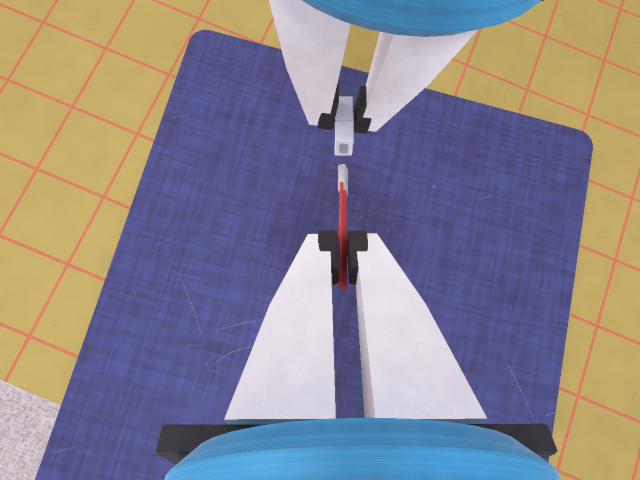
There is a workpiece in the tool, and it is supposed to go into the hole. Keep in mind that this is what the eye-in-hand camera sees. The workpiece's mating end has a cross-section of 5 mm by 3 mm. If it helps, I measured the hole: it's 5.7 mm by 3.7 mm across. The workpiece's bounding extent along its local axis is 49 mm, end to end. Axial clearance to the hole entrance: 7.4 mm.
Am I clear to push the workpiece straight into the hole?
No. Roll the workpiece 17 degrees clockwise, as seen from its tail end. Shift the workpiece 2.7 mm toward the viewer. Then guide it straight in.
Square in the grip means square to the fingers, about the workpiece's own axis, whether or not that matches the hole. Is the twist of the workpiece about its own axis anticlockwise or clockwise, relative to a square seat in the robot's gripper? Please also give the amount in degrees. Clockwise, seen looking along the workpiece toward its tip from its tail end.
Can't tell exactly from this view: probably between 4 degrees clockwise and 24 degrees anticlockwise. A closer look or another angle would help.
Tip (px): (343, 167)
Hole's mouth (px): (343, 148)
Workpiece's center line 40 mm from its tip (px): (342, 261)
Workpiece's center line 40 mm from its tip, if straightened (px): (342, 261)
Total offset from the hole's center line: 2.7 mm
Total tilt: 0 degrees
